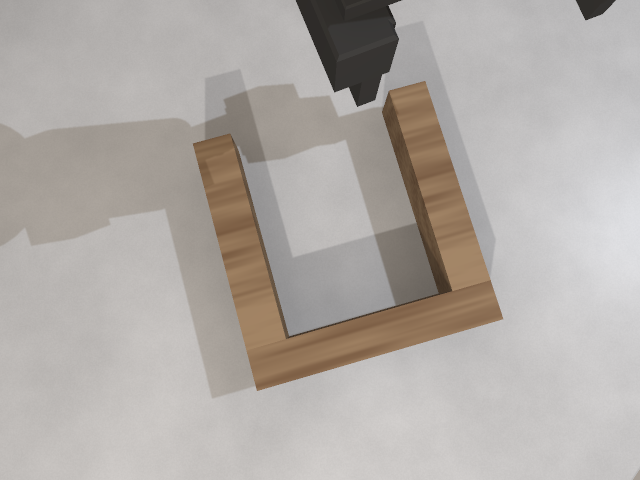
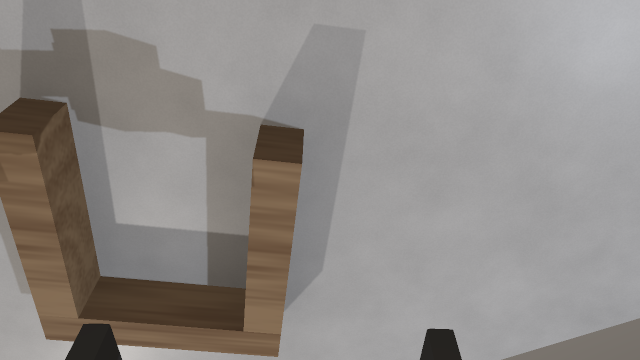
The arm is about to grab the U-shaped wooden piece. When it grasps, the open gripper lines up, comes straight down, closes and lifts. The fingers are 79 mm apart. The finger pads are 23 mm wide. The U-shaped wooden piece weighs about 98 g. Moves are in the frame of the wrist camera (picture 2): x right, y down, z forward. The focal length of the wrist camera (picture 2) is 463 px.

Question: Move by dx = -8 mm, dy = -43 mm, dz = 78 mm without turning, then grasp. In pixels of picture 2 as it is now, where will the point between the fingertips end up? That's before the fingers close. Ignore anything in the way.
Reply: (271, 186)

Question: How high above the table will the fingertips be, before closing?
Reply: 10 mm

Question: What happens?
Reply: It's held firmly, and lifts cleanly.

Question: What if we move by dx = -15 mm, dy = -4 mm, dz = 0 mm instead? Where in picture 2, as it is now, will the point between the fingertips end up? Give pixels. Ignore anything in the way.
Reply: (213, 334)

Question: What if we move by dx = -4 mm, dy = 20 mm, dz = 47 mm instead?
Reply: (273, 359)

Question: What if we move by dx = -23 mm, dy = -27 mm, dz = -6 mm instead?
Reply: (175, 255)

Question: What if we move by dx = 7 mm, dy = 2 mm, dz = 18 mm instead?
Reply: (299, 337)

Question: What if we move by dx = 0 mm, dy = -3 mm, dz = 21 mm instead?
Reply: (277, 315)

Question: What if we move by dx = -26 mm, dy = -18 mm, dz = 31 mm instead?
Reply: (203, 261)

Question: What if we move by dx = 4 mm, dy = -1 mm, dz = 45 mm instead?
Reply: (296, 303)
